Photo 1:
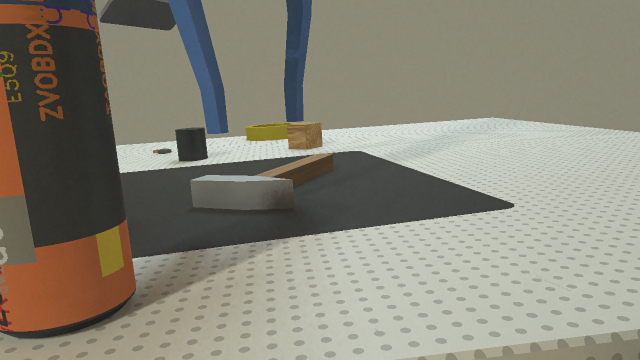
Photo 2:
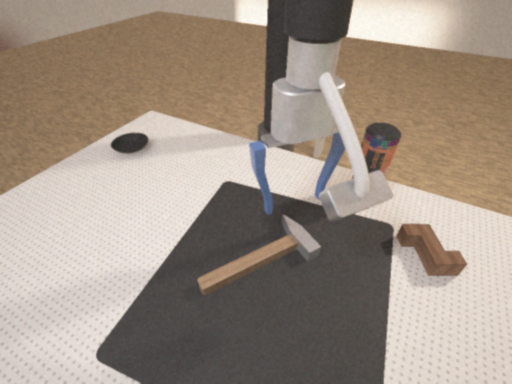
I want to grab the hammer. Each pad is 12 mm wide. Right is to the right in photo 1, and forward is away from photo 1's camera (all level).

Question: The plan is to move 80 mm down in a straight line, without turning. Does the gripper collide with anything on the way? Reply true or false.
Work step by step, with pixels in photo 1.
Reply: Path of the gripper's tip: (260, 126) to (270, 235)
Height above the table: 59 mm to -21 mm
After 61 mm, a finger hits the table at (292, 197).
Answer: true
